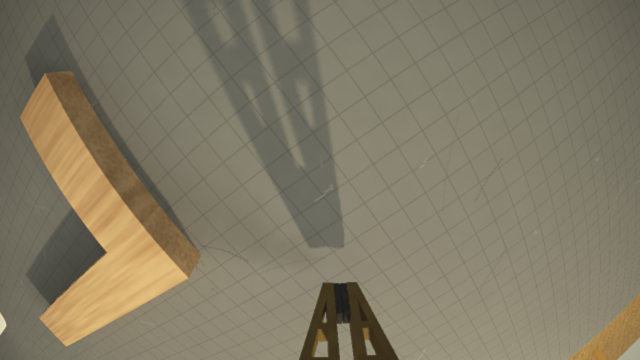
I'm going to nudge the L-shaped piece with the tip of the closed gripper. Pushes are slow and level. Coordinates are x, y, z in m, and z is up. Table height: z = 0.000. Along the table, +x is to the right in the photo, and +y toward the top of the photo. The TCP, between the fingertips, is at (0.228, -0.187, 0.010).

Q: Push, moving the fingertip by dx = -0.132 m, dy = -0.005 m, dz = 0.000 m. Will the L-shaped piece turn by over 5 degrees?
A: No.

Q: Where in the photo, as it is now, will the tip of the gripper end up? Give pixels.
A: (78, 273)
